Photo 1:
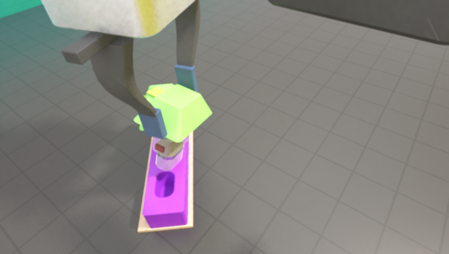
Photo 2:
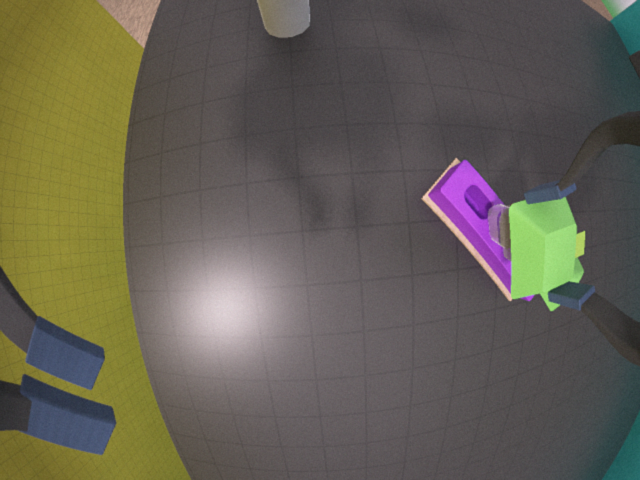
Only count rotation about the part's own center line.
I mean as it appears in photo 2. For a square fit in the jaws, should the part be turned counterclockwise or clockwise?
counterclockwise

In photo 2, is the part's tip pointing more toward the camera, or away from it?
away

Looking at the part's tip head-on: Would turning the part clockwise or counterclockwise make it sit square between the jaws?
clockwise
